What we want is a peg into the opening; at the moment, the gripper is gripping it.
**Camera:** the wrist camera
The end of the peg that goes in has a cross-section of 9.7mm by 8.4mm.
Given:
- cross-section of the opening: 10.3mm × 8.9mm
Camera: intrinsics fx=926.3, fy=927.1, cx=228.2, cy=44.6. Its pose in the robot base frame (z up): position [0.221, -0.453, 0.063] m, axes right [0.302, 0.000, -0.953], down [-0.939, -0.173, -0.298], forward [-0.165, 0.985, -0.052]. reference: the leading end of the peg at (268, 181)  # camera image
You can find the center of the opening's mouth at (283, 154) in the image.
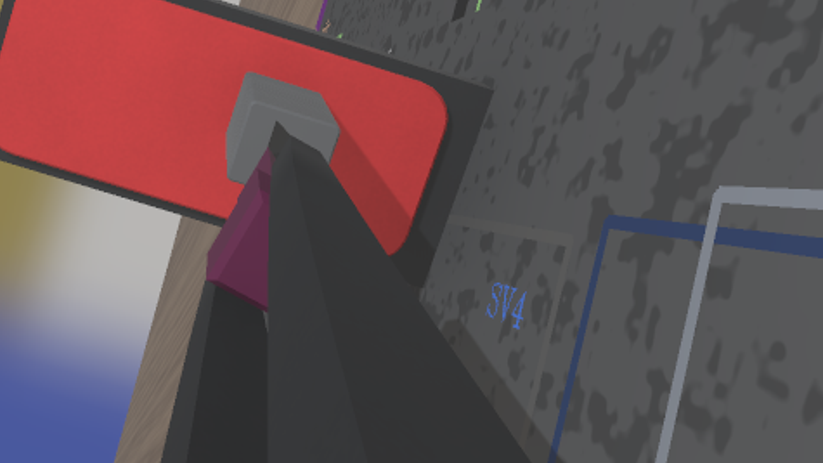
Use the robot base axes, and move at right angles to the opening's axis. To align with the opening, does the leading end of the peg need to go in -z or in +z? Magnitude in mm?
-z, 2.5 mm

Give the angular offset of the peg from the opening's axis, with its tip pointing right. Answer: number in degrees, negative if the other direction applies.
0.6

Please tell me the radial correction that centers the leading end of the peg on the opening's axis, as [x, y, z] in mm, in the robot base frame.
[2.4, 0.1, -2.5]

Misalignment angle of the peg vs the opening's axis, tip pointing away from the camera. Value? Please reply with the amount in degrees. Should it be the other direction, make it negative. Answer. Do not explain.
0.0

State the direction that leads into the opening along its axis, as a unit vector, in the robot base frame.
[-0.03, 1.00, 0.00]

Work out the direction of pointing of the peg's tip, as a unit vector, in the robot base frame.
[-0.03, 1.00, -0.01]

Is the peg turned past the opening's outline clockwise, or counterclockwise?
clockwise

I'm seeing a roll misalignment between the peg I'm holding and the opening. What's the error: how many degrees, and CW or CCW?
12.0° CW

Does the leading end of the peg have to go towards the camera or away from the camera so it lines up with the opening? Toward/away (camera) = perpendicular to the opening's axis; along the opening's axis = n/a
Towards

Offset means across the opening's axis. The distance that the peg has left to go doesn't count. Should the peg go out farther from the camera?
No
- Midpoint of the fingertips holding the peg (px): (261, 211)
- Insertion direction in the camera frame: [-0.01, -0.14, 0.99]
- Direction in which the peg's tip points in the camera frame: [0.00, -0.14, 0.99]
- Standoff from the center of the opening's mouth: 10.6 mm
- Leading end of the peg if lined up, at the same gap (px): (288, 171)
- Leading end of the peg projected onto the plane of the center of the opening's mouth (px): (264, 162)
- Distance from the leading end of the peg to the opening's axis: 3.5 mm
